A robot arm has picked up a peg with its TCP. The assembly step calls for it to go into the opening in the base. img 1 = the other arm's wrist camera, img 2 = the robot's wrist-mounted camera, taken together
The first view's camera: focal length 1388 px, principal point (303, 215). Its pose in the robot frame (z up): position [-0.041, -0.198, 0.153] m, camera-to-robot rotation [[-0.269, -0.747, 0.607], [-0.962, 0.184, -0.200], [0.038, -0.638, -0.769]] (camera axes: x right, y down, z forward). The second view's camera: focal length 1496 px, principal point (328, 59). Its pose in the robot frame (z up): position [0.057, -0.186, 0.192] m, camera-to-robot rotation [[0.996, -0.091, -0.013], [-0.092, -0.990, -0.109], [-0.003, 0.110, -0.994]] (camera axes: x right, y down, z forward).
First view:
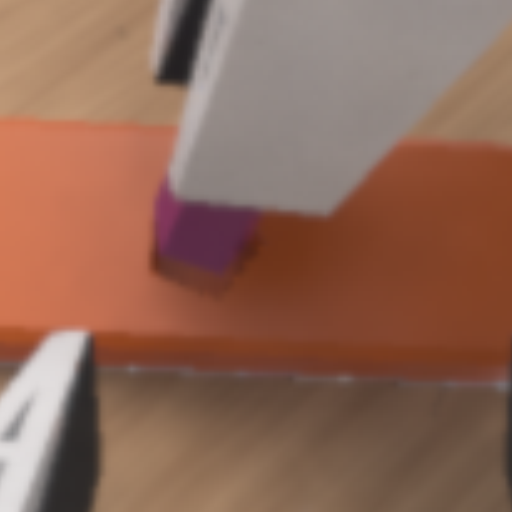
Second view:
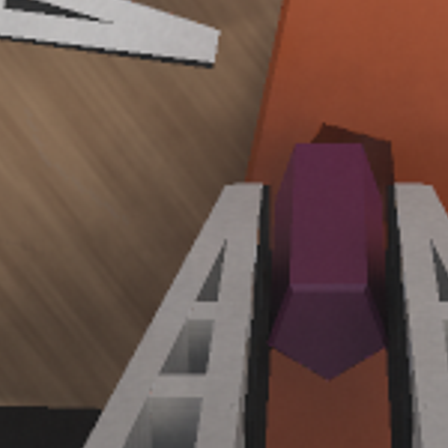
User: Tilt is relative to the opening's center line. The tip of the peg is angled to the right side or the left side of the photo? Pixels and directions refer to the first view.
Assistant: It is angled to the left side.

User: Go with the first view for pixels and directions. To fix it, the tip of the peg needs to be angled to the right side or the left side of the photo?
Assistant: It needs to be angled to the right side.

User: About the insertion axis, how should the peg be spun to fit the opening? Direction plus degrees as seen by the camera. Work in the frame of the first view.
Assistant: CW 8°

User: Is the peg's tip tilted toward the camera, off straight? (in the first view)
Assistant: Yes.

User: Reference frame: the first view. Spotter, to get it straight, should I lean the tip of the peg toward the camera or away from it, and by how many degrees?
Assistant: Away from the camera, 22°

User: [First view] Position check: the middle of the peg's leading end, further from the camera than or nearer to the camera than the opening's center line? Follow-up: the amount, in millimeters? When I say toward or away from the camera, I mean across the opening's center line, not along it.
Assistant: 1 mm nearer

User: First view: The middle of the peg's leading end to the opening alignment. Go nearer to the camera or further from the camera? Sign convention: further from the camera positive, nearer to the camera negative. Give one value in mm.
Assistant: 1
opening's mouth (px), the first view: (202, 239)
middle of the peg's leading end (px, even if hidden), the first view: (197, 235)
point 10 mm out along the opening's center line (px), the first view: (198, 212)
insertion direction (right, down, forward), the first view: [-0.02, 0.30, 0.95]
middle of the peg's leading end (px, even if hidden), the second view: (328, 180)
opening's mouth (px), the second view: (345, 182)
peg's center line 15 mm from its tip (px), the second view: (328, 256)
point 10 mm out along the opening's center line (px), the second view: (310, 192)
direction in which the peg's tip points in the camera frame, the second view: [0.00, -0.42, 0.91]
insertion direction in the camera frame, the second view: [0.37, -0.02, 0.93]
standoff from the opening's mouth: 4 mm
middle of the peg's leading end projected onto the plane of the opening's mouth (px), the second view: (340, 177)
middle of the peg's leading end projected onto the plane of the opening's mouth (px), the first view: (198, 245)
